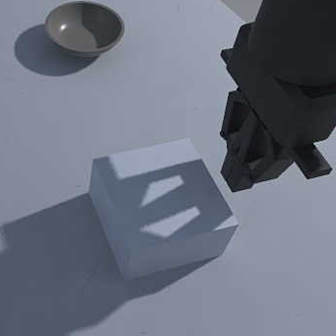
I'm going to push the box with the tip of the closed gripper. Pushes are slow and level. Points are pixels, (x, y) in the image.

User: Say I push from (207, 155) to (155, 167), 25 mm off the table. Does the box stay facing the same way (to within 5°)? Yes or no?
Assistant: No
